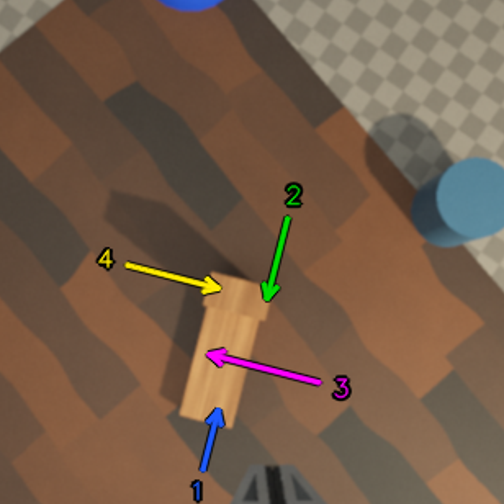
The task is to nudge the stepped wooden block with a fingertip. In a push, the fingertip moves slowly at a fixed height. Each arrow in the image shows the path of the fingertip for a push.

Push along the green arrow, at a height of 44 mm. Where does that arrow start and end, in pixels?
From (287, 218) to (267, 298)

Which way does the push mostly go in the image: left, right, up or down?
down

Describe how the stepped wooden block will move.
It slides, and turns clockwise by about 10° (seen from above).
